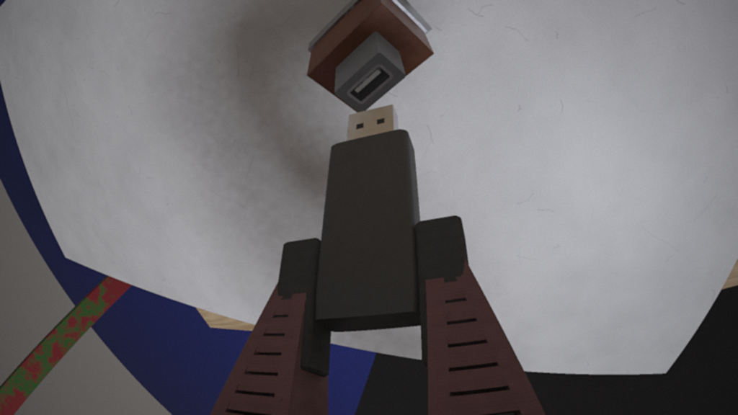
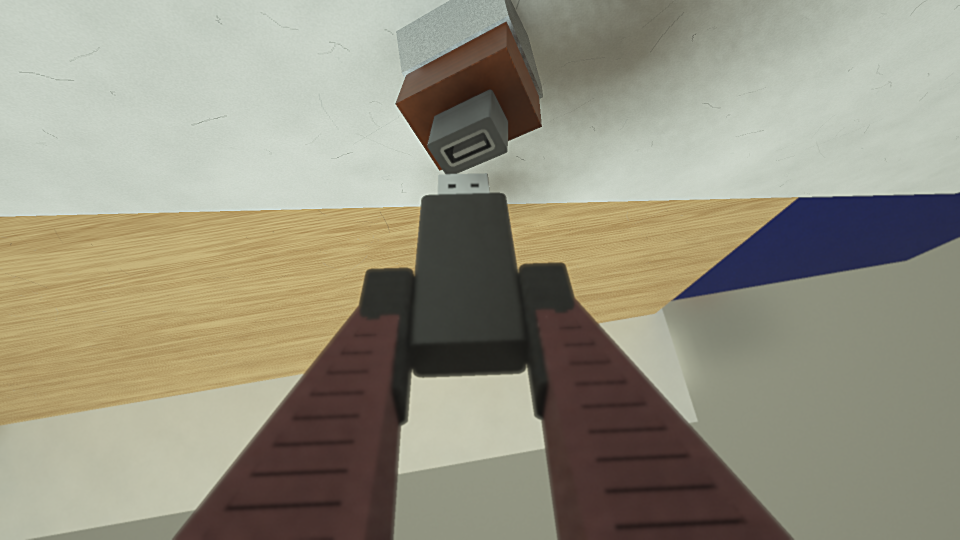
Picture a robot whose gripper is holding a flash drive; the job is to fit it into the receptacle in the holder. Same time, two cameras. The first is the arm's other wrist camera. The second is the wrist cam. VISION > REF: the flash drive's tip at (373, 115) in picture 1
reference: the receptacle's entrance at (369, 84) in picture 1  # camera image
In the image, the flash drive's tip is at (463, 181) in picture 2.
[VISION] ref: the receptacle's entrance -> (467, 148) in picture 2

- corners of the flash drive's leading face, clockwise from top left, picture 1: (348, 114), (393, 103), (397, 116), (354, 126)
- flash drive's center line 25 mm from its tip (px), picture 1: (372, 191)
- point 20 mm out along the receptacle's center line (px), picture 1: (373, 125)
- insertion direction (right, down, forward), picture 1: [-0.05, -0.77, 0.64]
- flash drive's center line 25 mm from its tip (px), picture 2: (465, 245)
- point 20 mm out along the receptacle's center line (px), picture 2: (462, 192)
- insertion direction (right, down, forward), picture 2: [0.05, -0.71, 0.70]
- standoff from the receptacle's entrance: 15.5 mm
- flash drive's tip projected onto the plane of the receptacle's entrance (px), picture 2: (467, 148)
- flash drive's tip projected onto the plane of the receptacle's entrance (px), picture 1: (370, 84)
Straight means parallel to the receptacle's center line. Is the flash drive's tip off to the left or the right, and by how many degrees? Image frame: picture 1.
The right, 4.2°
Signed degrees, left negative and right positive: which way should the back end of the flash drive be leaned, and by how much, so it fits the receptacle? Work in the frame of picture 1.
+4.2°
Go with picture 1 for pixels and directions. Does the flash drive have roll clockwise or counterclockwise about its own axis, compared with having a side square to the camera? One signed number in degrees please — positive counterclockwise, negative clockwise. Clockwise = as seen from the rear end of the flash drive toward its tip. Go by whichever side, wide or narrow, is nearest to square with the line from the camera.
+18.4
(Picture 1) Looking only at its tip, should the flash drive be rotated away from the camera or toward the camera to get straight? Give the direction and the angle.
Away from the camera, 4.7°
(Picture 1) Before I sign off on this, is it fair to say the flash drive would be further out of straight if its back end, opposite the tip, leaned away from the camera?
Yes
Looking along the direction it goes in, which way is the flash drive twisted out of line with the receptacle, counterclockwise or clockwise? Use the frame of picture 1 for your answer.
It's twisted 26.9° clockwise out of line.
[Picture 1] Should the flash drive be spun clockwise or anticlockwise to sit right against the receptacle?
anticlockwise
